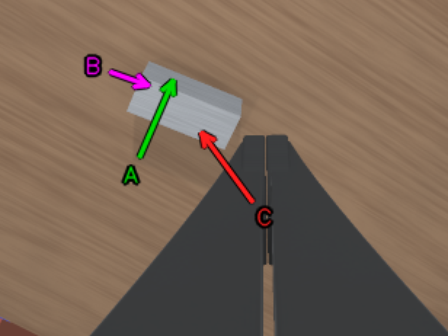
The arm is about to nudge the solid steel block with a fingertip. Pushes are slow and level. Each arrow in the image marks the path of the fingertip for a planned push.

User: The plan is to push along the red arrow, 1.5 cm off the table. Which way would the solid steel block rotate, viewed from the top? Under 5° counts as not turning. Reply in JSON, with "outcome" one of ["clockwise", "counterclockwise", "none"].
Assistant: {"outcome": "counterclockwise"}
